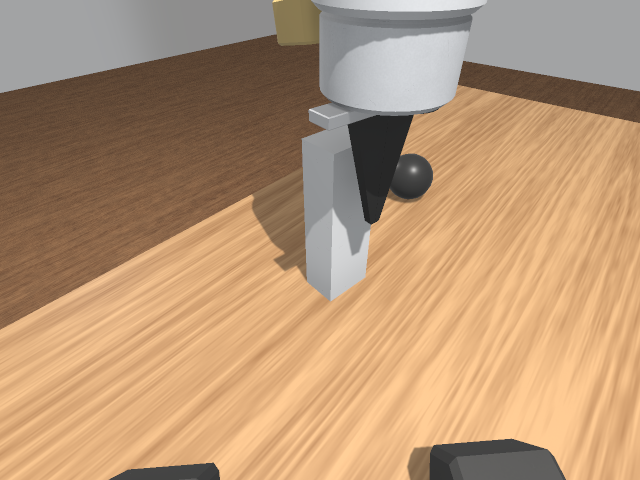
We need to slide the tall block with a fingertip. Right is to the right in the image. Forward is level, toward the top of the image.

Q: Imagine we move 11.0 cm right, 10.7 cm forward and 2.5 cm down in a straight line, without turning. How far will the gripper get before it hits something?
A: All the way
